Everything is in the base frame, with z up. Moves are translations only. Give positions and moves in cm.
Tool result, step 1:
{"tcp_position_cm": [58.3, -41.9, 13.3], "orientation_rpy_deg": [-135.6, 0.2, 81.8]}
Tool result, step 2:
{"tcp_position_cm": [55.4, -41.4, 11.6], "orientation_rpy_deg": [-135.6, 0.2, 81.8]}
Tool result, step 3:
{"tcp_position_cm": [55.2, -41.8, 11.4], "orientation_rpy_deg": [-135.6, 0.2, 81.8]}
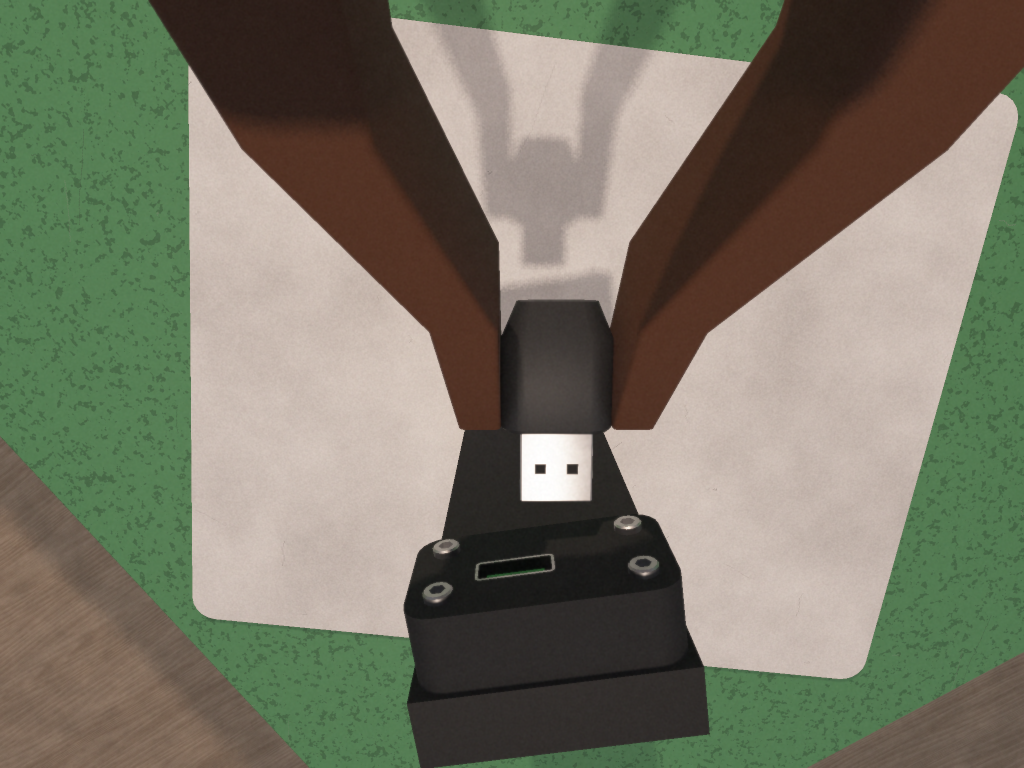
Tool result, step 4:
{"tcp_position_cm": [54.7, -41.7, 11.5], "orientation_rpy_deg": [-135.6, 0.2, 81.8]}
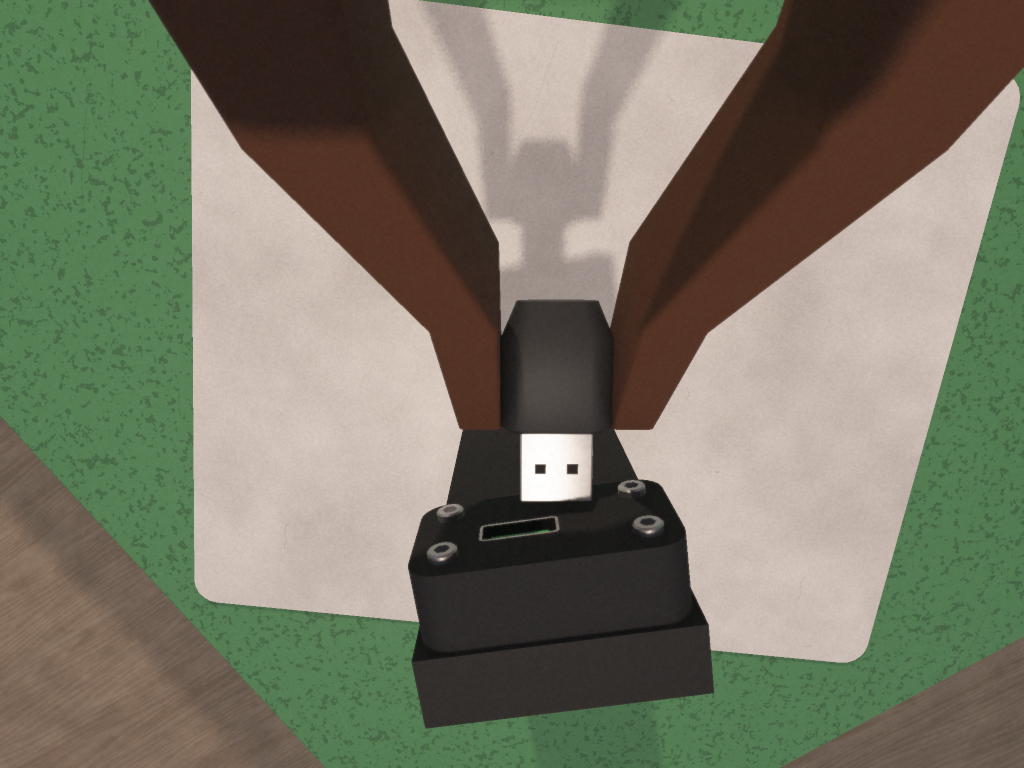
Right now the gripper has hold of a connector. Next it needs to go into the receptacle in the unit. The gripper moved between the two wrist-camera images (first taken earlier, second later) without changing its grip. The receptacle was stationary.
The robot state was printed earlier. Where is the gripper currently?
[54.7, -41.7, 11.5]
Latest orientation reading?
[-135.6, 0.2, 81.8]
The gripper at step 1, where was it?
[58.3, -41.9, 13.3]
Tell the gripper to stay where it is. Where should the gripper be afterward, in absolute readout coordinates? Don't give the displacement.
[54.7, -41.7, 11.5]
